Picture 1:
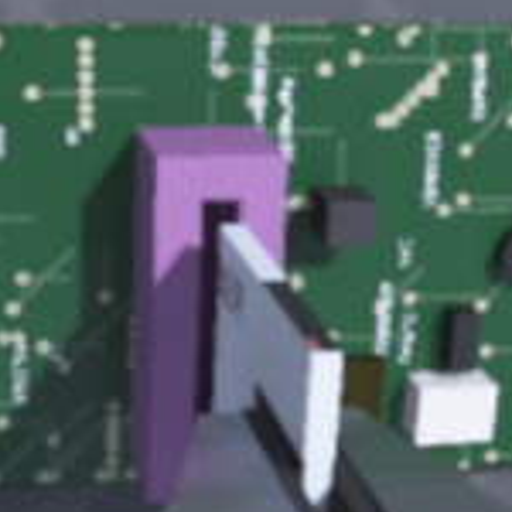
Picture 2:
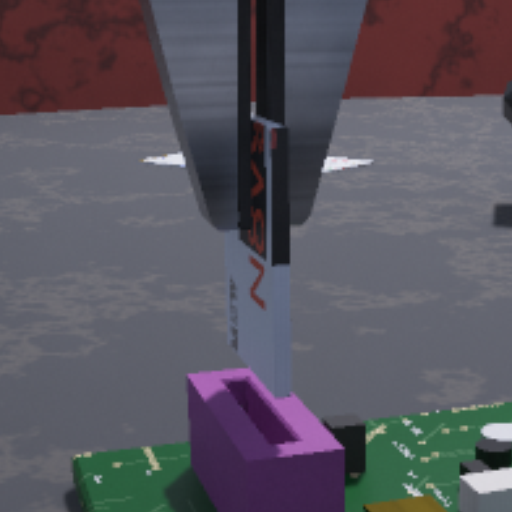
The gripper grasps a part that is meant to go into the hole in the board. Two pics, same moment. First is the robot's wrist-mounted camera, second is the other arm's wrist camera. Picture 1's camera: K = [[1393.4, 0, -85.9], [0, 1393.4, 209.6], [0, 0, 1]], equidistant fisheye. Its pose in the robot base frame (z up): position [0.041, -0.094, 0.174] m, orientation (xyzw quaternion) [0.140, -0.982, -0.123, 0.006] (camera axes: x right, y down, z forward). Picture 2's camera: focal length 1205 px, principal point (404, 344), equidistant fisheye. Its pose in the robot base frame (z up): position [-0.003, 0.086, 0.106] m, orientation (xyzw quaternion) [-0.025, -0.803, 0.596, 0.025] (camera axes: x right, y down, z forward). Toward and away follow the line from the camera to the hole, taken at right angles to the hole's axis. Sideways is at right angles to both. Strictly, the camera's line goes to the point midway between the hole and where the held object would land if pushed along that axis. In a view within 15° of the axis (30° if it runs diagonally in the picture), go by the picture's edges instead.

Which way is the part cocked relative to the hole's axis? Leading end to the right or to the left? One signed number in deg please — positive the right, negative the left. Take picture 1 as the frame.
0
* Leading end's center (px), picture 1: (227, 355)
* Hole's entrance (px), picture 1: (216, 335)
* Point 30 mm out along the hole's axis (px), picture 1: (289, 470)
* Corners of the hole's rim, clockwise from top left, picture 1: (202, 202), (239, 201), (227, 459), (192, 460)
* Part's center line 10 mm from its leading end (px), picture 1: (249, 397)
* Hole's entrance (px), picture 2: (258, 408)
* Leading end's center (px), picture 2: (257, 368)
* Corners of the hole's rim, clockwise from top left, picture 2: (222, 380), (246, 377), (299, 440), (271, 443)
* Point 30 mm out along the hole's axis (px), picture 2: (253, 176)
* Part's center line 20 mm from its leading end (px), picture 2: (254, 214)
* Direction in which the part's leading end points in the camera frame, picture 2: [-0.01, 0.96, 0.29]
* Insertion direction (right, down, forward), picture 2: [-0.01, 0.96, 0.29]
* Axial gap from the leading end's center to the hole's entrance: 5 mm
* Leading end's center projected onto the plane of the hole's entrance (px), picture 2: (258, 408)
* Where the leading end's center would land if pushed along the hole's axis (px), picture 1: (216, 335)
